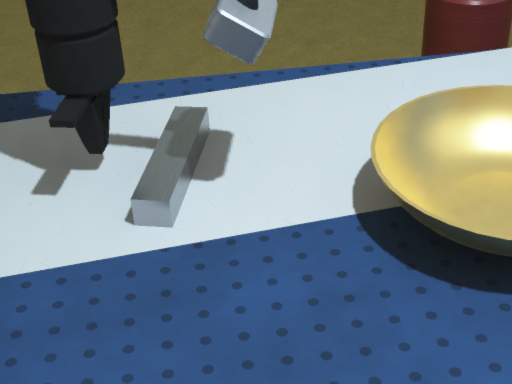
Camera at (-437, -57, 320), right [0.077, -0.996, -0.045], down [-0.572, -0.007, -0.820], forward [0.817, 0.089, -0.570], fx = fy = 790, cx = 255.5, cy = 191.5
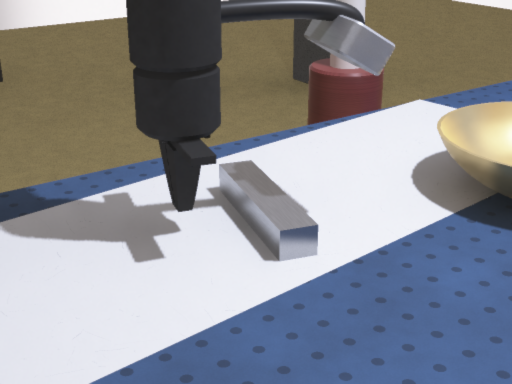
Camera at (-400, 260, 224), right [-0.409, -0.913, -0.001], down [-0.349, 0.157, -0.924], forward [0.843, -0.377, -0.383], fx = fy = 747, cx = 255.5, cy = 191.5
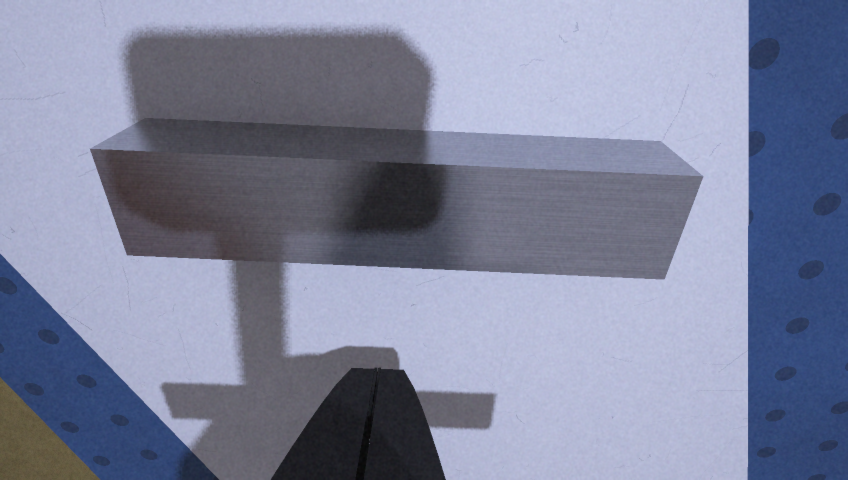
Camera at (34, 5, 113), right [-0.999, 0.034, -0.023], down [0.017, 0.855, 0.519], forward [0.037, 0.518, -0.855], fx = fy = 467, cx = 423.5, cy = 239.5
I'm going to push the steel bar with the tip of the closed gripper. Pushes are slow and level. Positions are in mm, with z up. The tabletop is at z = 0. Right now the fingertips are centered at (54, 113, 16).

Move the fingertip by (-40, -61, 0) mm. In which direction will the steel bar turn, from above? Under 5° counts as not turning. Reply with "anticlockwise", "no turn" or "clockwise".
anticlockwise

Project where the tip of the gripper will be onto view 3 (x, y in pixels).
(531, 189)

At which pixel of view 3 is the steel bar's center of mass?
(399, 197)

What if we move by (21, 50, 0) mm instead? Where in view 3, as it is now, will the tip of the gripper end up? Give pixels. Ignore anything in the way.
(330, 477)
